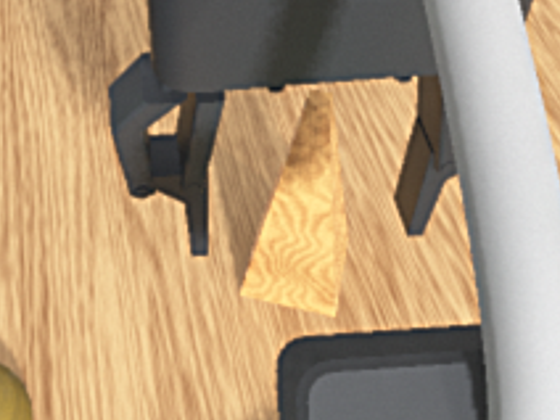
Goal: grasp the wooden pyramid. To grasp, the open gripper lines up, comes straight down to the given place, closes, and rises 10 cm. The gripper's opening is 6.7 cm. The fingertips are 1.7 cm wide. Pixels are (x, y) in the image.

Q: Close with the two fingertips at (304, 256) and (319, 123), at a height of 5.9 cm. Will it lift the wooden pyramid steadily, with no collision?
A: Yes
